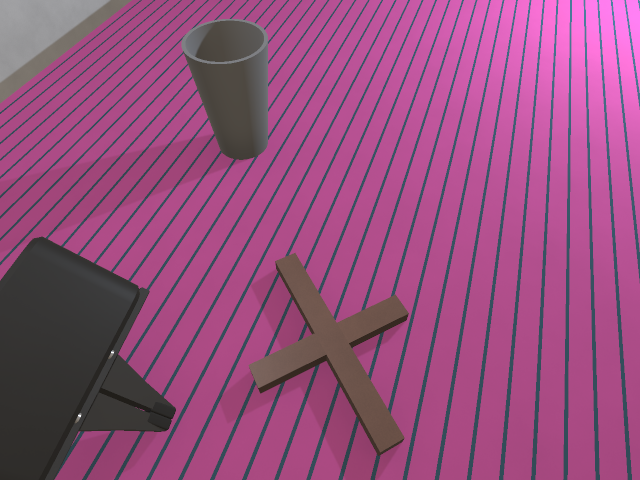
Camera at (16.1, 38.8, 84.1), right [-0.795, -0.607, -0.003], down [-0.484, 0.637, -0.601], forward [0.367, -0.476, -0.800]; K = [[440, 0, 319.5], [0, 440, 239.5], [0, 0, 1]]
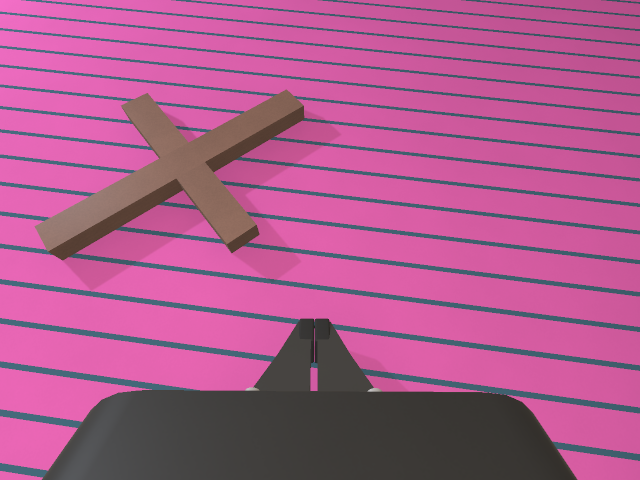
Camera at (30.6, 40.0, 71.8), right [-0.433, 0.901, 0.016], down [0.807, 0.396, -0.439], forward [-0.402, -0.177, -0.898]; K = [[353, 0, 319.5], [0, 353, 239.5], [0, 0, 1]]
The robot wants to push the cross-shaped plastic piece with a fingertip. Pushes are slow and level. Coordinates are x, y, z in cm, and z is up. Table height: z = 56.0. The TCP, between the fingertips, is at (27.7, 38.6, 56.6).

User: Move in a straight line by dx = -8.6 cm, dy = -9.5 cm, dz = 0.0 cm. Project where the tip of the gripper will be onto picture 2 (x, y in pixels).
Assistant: (231, 120)

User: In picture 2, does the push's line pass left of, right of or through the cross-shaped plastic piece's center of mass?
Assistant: Right of it

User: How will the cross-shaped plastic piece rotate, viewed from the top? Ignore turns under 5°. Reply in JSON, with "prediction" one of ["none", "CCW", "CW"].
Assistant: {"prediction": "CCW"}
